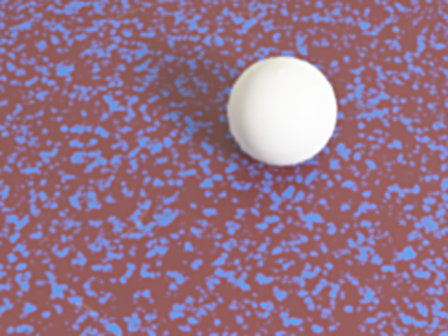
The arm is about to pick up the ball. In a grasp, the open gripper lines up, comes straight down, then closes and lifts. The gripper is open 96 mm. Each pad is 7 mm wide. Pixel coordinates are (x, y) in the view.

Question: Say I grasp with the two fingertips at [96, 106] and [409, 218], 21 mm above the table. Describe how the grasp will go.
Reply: The fingers miss it, and close on air.
